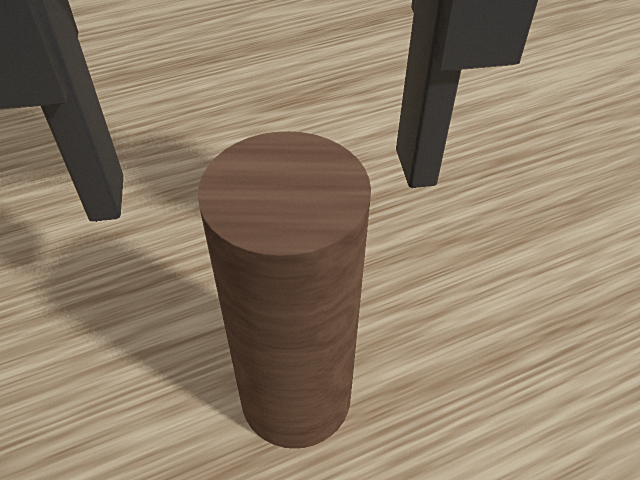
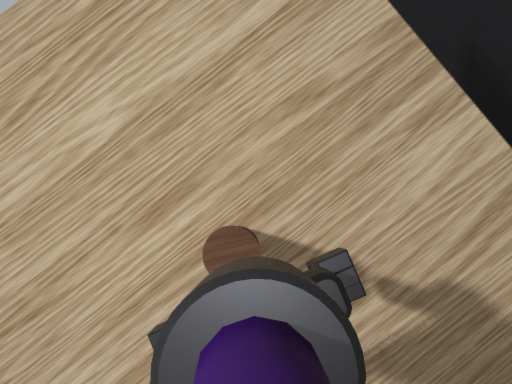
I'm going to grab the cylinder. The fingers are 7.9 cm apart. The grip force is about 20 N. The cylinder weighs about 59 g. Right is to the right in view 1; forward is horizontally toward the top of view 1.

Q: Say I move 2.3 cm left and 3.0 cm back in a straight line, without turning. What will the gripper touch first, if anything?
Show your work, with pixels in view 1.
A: Path of the gripper's tip: [265, 184] to [169, 267]
Height above the table: 6.4 cm to 6.4 cm
After 2.8 cm, a finger hits the cylinder at [360, 163].
Answer: The cylinder
